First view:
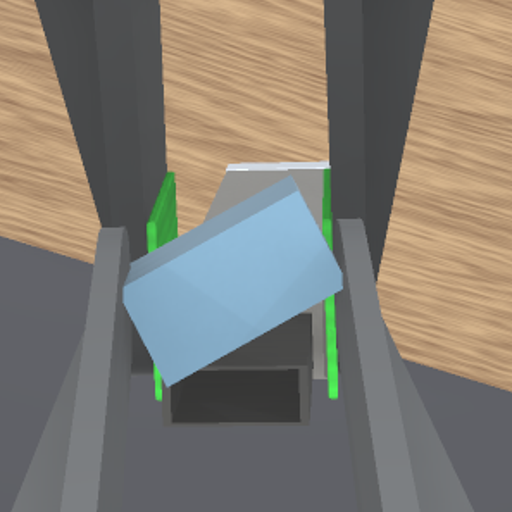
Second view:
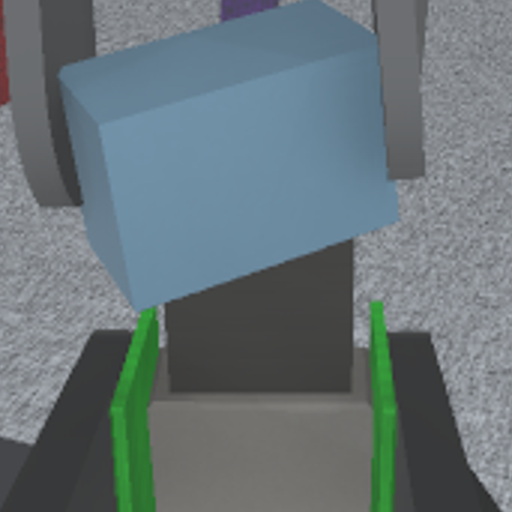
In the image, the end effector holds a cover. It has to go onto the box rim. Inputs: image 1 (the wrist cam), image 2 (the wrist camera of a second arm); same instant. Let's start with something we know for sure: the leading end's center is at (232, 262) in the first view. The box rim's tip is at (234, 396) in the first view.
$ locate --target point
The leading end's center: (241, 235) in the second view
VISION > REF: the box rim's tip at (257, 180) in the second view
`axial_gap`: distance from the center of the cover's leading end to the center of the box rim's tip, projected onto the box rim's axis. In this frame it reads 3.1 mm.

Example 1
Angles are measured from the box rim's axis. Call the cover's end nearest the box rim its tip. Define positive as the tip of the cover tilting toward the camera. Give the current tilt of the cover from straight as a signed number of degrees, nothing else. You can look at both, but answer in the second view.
-4
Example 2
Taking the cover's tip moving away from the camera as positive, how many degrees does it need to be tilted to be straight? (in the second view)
-4°
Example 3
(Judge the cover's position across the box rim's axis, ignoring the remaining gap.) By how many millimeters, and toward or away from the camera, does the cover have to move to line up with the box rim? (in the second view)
17.4 mm away from the camera.
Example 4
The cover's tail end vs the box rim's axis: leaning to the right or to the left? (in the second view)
left
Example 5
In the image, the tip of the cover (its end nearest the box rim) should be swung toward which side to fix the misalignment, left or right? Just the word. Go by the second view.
left
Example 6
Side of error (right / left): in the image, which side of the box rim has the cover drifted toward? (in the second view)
Left
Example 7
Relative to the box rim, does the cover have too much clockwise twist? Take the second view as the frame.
No.
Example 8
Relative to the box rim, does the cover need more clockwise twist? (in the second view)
Yes.
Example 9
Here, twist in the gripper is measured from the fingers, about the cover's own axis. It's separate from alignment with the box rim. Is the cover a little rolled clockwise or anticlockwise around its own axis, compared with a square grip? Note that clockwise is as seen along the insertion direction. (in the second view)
anticlockwise
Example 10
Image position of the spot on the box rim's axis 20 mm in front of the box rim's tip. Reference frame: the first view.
(220, 461)
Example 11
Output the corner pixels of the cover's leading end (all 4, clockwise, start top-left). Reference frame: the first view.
(127, 264), (291, 174), (336, 260), (172, 351)
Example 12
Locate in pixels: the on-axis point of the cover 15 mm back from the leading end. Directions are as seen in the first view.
(233, 286)
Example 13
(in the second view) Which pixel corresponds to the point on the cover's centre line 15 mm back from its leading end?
(218, 67)
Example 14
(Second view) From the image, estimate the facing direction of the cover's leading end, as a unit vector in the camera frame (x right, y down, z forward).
[0.09, 0.87, 0.48]
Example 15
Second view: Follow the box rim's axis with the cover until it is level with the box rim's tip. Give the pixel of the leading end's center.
(242, 268)
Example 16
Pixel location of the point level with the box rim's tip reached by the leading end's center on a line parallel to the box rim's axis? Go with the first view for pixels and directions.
(234, 255)
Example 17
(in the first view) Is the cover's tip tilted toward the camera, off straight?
No.
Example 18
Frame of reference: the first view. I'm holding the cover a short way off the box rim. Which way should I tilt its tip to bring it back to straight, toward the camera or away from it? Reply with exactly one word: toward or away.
toward
